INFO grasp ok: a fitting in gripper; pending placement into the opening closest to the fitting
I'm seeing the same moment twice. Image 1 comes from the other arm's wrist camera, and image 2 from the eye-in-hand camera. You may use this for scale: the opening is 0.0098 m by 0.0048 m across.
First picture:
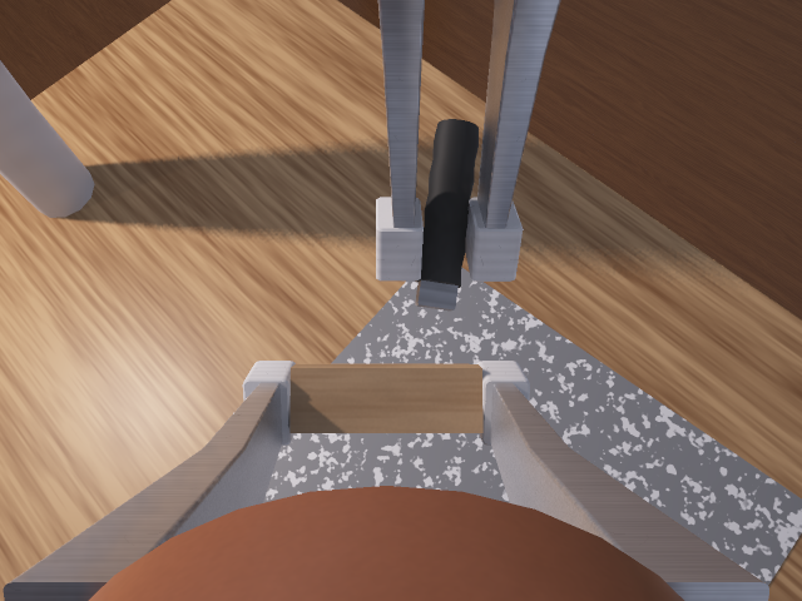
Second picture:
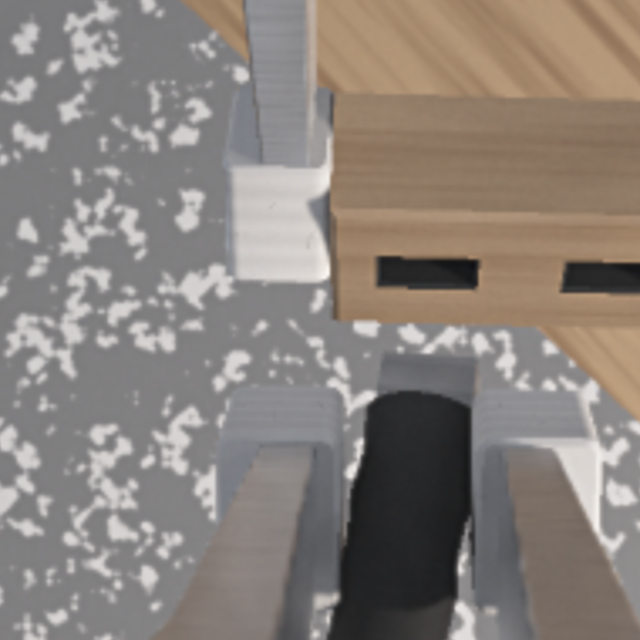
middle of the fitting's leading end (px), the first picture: (434,308)
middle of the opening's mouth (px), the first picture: (436,364)
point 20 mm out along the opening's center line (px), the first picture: (435,284)
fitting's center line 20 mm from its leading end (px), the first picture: (445,228)
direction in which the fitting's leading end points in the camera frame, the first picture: [-0.13, 0.99, -0.09]
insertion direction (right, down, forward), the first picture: [0.00, 1.00, -0.07]
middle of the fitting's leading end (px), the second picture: (432,365)
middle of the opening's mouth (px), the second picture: (427,273)
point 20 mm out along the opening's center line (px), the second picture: (425,439)
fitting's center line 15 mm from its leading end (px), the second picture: (410,501)
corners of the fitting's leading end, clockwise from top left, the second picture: (386,351), (476,357), (478,380), (390,373)
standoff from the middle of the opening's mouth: 1.39 cm
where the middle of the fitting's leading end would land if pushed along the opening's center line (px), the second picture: (433,251)
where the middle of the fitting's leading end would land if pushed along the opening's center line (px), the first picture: (435,364)
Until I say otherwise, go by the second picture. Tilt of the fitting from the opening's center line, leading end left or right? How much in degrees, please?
right, 8 degrees
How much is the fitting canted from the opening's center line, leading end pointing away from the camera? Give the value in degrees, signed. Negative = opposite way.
-1
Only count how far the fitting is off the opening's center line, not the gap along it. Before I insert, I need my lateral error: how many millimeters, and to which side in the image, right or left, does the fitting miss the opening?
0.7 mm, right
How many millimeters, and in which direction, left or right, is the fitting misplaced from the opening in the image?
0.7 mm, right
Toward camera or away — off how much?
3.9 mm toward the camera.
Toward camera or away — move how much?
3.9 mm away from the camera.
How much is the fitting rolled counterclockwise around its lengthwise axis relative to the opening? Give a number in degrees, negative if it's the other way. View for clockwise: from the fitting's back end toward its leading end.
7
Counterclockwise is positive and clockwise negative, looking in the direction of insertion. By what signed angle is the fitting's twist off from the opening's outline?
+7°
